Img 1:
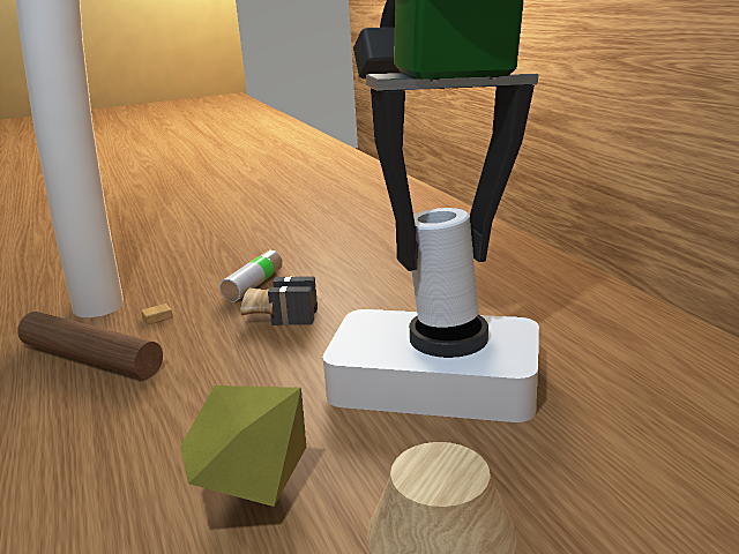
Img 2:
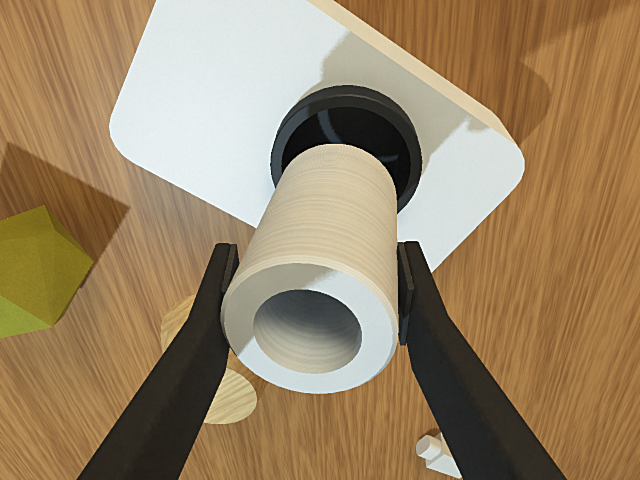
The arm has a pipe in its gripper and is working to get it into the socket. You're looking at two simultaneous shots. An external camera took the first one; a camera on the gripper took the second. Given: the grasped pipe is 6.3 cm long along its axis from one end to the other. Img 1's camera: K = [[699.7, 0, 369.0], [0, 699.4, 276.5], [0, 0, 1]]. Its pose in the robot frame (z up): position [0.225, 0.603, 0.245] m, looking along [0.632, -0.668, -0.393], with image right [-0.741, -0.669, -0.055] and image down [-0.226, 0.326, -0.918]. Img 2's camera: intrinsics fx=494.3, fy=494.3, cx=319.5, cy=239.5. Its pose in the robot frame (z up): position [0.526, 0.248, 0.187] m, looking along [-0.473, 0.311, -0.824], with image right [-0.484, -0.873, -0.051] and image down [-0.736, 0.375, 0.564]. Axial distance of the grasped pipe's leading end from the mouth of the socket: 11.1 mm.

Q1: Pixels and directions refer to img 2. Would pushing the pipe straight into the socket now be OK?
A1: Not yet. Swing the pipe's tail end 4° right and 3° farther from the camera, pivoting on its leading end. Move the pipe 2.6 mm right and 5.4 mm closer to the camera. Then guide it straight in.
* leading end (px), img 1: (448, 313)
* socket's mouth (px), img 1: (448, 324)
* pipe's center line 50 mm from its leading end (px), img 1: (439, 237)
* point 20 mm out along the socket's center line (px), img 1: (448, 296)
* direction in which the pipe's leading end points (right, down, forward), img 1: [0.14, 0.92, 0.36]
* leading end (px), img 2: (336, 200)
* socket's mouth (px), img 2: (345, 169)
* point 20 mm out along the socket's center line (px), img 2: (344, 199)
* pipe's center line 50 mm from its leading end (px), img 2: (315, 296)
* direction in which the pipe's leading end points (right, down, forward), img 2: [0.13, -0.51, 0.85]
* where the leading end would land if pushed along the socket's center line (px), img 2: (337, 184)
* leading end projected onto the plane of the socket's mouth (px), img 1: (448, 329)
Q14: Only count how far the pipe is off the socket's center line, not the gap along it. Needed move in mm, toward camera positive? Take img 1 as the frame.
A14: -6.0 mm
